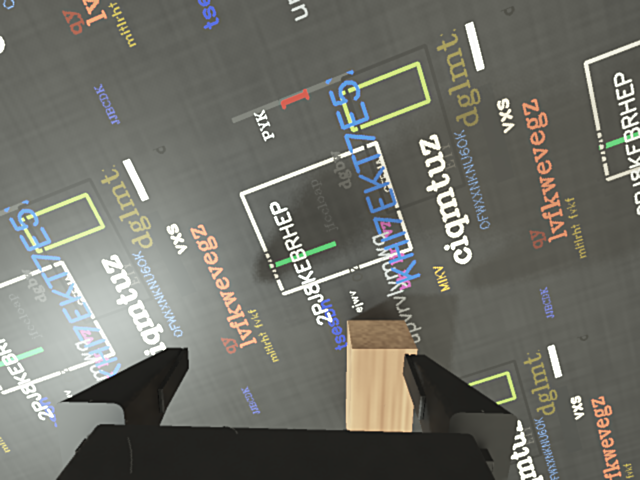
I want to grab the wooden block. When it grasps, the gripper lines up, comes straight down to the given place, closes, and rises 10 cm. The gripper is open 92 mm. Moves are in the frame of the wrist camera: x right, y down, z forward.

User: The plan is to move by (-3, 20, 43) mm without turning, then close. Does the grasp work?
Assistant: No.

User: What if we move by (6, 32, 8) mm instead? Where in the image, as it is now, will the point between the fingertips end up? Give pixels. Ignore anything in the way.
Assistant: (311, 427)

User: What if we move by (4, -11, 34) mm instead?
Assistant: (308, 318)
